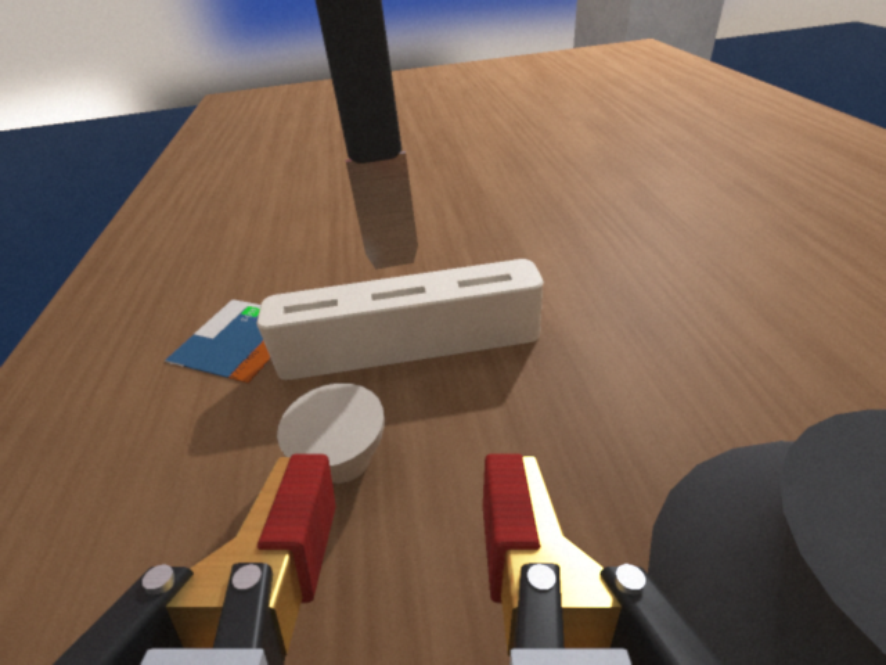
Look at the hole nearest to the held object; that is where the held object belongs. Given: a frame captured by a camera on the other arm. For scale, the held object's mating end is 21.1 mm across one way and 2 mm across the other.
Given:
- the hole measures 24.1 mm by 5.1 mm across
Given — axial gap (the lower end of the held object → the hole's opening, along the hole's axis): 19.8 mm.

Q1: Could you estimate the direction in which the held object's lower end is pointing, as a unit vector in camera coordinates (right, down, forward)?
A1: [0.08, 0.76, 0.65]

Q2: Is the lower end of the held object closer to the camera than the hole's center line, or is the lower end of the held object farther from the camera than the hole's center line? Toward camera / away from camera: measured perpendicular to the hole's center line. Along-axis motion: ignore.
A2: Closer

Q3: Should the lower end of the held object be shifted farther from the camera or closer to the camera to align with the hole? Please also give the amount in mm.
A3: 8.5 mm farther

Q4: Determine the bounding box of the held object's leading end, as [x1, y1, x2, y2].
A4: [375, 261, 413, 269]

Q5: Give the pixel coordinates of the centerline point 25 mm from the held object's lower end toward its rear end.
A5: (384, 209)

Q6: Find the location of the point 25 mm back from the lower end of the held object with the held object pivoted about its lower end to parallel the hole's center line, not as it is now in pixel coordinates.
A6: (385, 209)

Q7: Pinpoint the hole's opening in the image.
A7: (398, 293)

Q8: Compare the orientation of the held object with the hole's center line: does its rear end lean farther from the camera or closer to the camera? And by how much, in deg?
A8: 0 degrees

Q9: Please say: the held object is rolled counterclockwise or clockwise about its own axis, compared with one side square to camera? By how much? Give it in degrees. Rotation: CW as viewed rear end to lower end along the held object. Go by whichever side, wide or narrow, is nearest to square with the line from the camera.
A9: 0 degrees

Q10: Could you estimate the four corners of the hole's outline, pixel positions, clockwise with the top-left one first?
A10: (371, 294), (424, 286), (425, 292), (371, 300)

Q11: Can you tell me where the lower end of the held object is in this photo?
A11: (394, 265)
